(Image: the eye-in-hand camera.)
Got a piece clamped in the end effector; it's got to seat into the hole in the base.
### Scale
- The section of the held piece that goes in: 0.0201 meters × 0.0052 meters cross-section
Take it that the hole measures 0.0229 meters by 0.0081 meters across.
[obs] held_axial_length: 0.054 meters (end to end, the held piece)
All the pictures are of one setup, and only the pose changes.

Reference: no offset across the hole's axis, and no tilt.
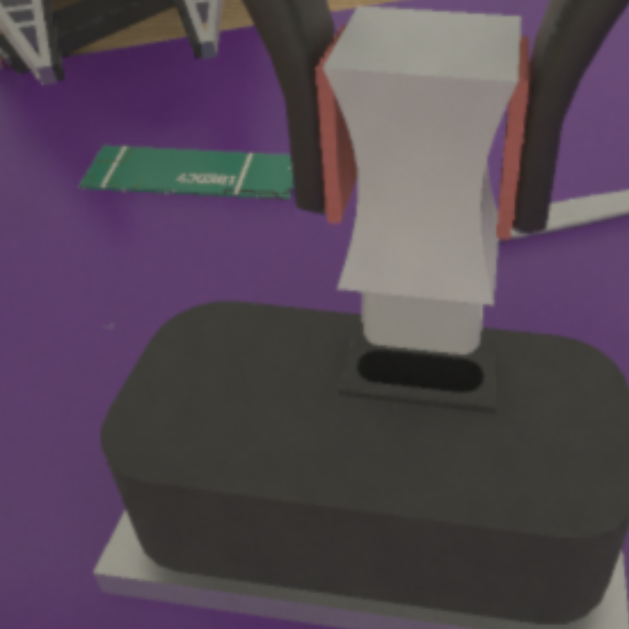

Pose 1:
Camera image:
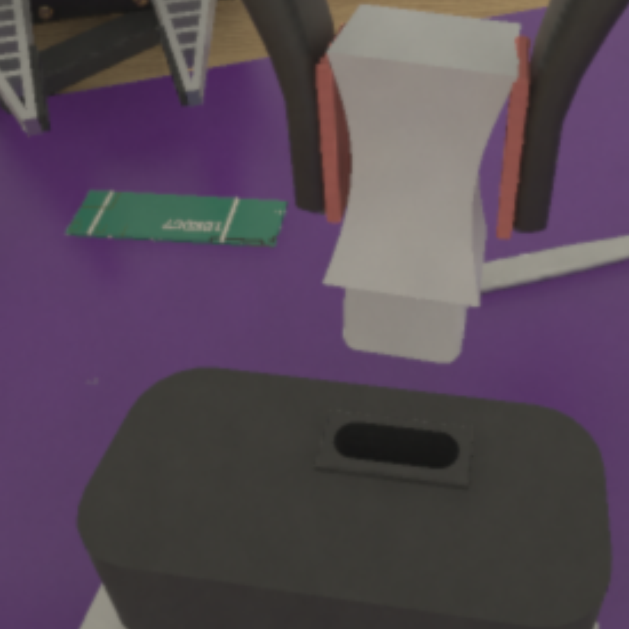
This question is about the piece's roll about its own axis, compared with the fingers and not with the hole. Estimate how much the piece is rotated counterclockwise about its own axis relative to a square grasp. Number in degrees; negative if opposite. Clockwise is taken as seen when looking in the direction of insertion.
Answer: 0
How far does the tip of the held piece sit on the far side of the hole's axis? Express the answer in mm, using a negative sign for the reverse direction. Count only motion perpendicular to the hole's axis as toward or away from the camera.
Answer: +6
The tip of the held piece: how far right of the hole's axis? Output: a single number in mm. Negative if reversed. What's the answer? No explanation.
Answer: +1
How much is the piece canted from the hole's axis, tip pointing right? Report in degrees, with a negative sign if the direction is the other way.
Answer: -4
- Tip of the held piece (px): (401,346)
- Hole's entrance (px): (396,444)
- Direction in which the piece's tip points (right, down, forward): [-0.09, 0.84, 0.54]

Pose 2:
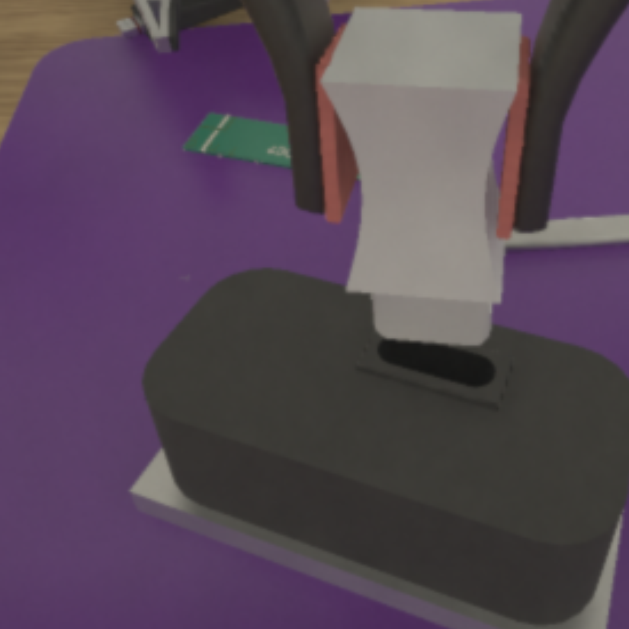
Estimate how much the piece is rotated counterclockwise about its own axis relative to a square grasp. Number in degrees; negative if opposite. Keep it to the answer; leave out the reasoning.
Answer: 0
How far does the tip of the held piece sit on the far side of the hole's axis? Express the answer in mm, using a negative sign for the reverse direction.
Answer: -3
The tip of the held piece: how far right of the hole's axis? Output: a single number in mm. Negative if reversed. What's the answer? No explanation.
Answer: -1
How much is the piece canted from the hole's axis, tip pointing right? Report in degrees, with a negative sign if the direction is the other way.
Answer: +2
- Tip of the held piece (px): (431,331)
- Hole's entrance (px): (435,359)
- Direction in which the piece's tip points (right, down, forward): [0.02, 0.76, 0.65]

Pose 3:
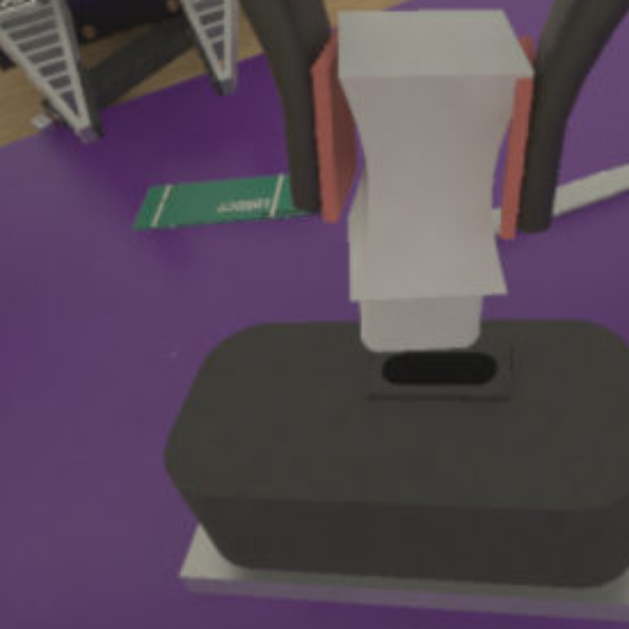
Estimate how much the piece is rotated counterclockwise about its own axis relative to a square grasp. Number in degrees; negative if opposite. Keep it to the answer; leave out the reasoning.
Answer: +13
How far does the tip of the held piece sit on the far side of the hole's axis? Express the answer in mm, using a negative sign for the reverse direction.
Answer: -7
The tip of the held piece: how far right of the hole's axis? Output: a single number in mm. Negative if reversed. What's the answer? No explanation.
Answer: -2
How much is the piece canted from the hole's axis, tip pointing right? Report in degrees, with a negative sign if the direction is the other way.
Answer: -10
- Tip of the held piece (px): (420,339)
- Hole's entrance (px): (438,368)
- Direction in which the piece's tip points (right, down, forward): [-0.02, 0.80, 0.60]

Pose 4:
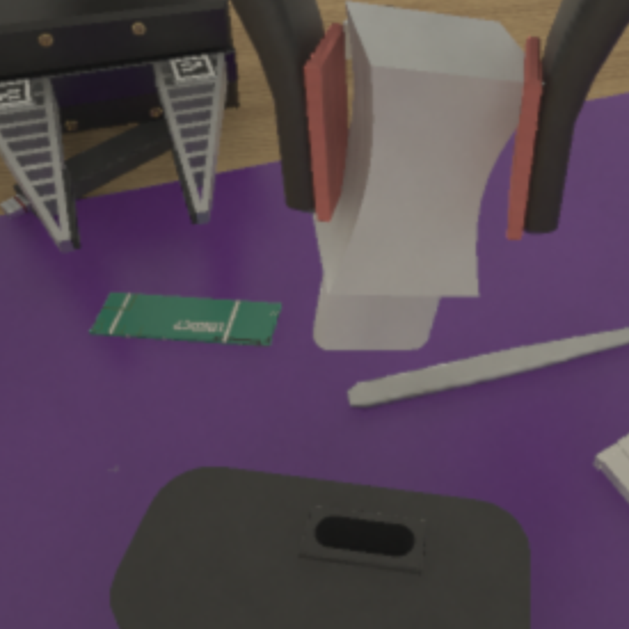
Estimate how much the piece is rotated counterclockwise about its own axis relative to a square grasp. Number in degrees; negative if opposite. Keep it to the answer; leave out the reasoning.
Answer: +21
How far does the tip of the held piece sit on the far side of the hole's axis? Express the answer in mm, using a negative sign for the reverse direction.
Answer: -5
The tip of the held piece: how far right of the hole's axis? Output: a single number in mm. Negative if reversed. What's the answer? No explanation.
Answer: +2
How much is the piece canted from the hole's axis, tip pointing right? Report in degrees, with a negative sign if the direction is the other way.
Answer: -11
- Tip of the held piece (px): (370,339)
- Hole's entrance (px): (364,535)
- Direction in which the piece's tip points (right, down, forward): [-0.21, 0.81, 0.55]

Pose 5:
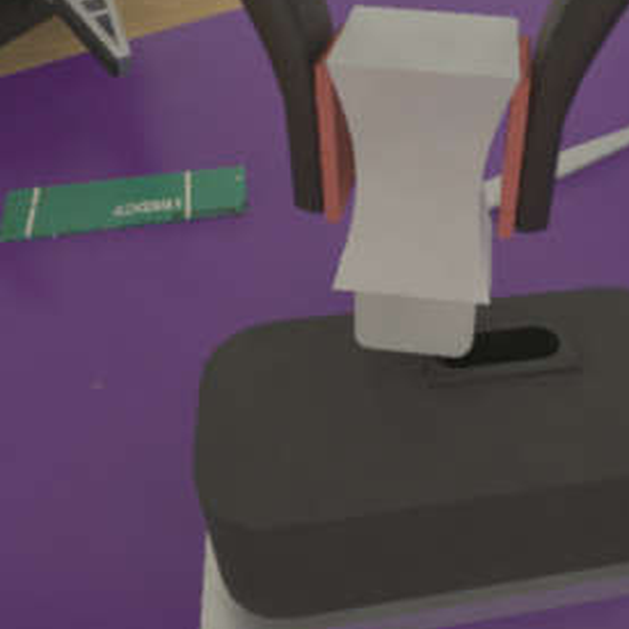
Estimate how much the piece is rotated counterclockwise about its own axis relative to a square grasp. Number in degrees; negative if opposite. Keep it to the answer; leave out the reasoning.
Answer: +2
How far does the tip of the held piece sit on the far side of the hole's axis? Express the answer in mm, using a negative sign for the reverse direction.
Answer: -4
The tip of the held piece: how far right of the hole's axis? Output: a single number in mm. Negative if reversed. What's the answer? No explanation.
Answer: -15
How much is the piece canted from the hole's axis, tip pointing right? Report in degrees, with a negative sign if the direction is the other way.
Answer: -1
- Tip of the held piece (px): (412,341)
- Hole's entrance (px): (497,346)
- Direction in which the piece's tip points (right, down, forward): [-0.05, 0.82, 0.58]

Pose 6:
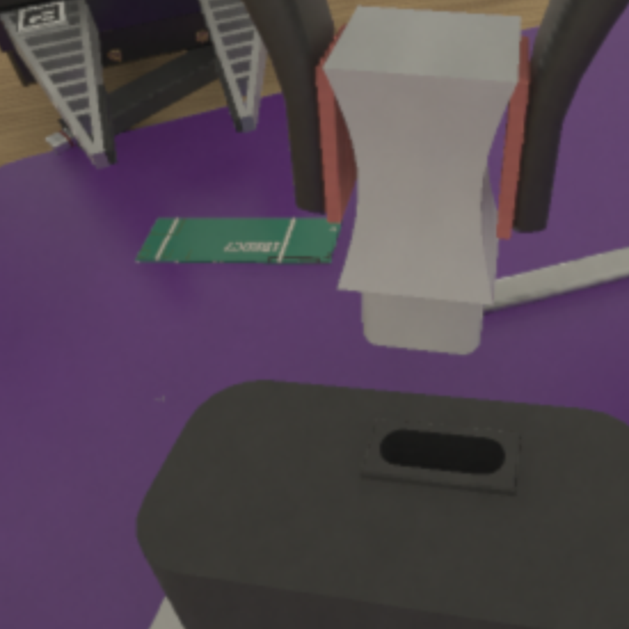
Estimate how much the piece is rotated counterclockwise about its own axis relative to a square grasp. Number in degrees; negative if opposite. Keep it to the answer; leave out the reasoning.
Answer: 0
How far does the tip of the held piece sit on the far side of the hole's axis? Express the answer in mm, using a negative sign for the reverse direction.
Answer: +8
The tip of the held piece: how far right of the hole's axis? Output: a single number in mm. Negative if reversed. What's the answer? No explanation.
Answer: -1
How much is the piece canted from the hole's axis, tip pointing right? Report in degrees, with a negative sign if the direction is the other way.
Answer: -6
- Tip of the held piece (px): (421,339)
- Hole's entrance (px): (441,451)
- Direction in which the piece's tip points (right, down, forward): [-0.02, 0.80, 0.60]
